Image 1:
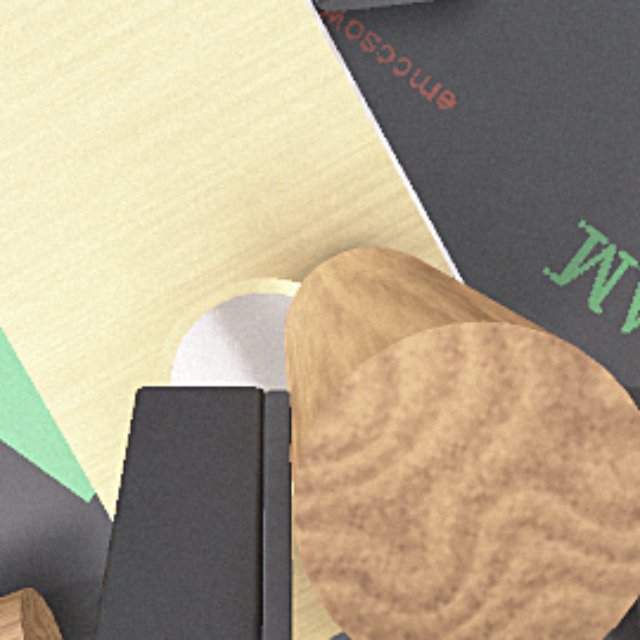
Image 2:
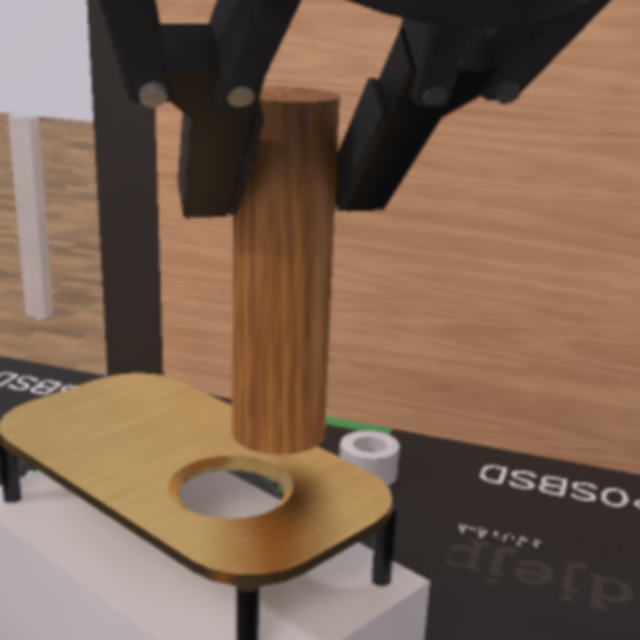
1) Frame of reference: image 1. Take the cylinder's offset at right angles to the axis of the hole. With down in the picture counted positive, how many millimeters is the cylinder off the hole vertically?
-8 mm
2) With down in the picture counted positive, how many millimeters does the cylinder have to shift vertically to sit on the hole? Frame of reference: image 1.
8 mm
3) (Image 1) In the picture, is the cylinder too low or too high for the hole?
It's too high in the picture.
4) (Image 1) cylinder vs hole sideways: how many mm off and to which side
14 mm, right
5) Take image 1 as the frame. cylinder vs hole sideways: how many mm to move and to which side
14 mm, left
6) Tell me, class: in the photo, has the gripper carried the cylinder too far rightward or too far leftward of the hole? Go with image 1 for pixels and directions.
It has carried it too far rightward.
